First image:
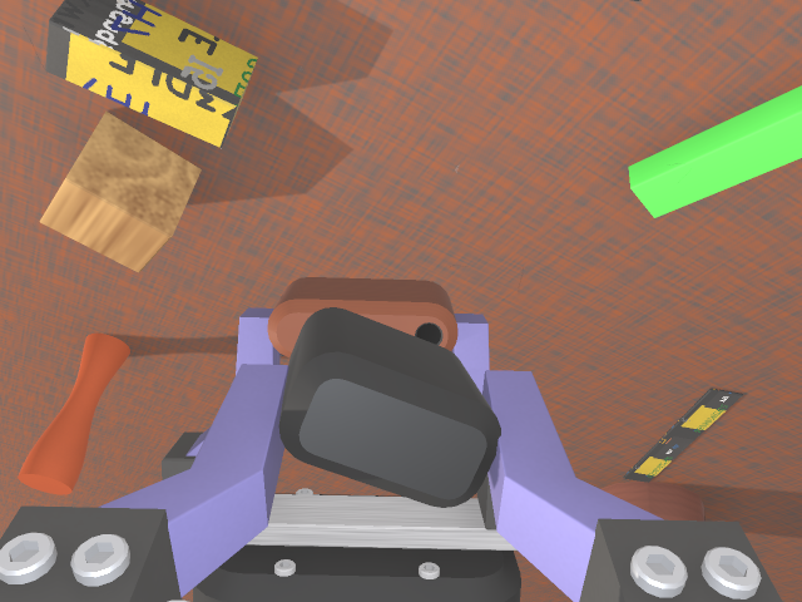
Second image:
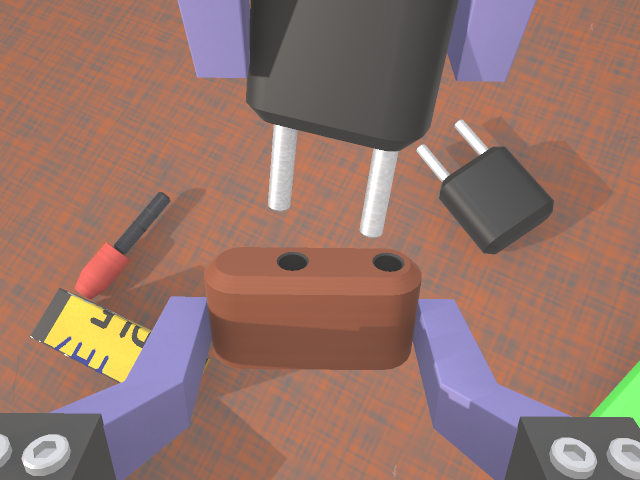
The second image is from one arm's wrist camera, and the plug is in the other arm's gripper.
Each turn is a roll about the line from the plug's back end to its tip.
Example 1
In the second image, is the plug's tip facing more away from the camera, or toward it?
Away

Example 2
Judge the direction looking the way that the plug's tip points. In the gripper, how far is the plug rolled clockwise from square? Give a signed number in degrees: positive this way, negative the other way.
21
